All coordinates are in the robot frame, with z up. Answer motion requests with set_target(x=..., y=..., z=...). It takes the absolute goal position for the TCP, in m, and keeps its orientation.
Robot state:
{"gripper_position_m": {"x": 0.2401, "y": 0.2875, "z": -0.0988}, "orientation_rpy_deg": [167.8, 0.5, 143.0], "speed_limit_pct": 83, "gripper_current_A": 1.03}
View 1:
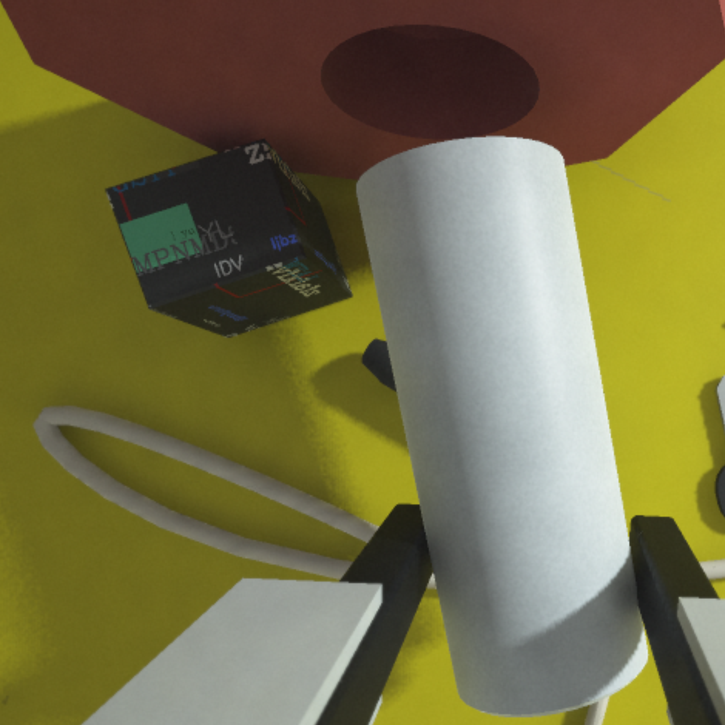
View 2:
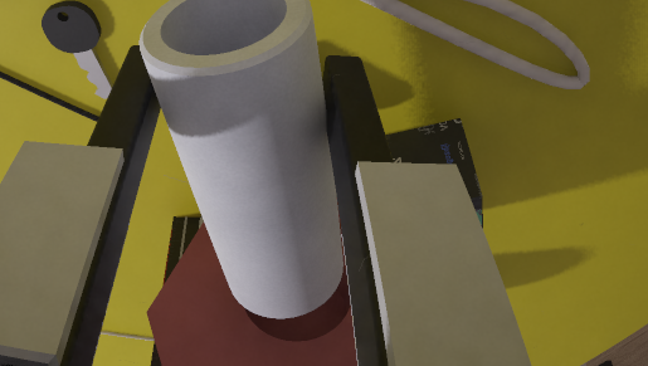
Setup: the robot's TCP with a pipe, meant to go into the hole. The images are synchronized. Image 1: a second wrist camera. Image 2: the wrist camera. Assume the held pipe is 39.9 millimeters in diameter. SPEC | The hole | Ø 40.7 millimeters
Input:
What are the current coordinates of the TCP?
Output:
{"x": 0.2401, "y": 0.2875, "z": -0.0988}
